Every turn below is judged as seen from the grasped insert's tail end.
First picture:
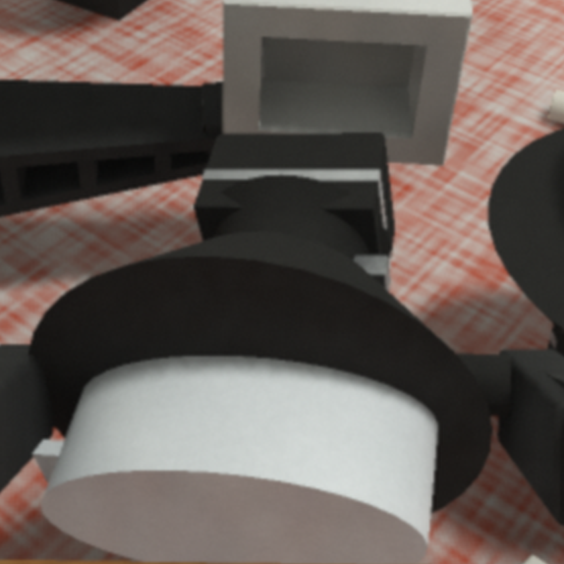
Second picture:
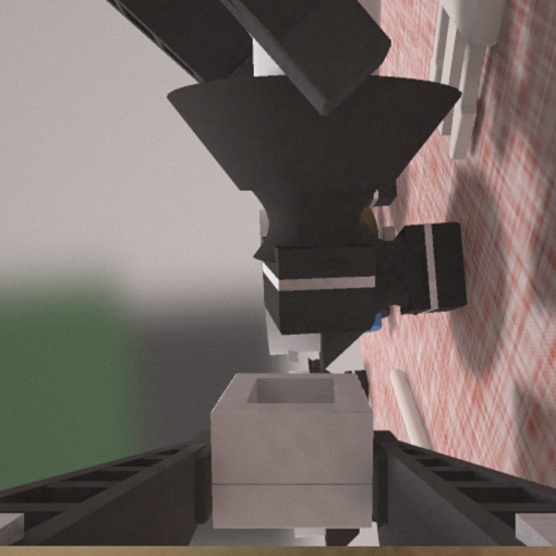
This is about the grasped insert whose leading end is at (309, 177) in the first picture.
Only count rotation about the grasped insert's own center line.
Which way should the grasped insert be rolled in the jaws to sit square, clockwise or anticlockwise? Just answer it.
Clockwise
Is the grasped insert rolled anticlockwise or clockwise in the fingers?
Anticlockwise
